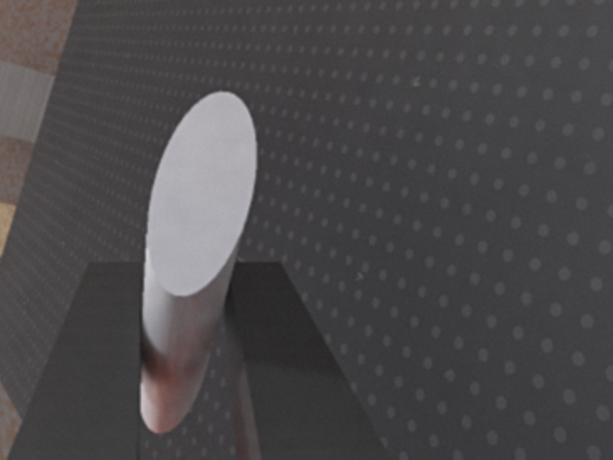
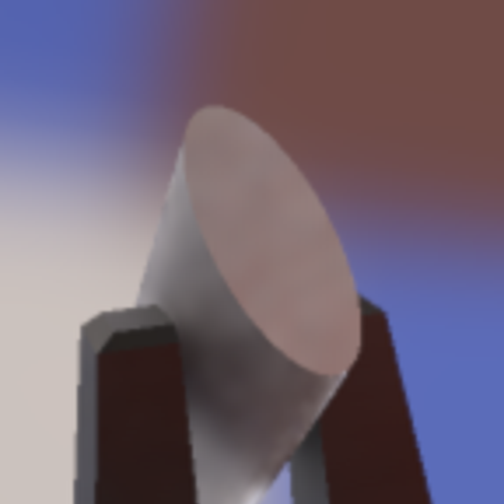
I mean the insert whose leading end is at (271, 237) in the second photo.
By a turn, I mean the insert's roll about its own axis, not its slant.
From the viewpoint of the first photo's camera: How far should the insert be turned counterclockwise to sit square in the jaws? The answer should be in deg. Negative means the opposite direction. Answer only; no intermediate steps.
15

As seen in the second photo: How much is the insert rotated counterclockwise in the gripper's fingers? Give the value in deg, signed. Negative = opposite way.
15

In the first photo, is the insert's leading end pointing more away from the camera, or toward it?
away

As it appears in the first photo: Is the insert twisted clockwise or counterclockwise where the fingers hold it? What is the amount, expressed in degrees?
15° clockwise
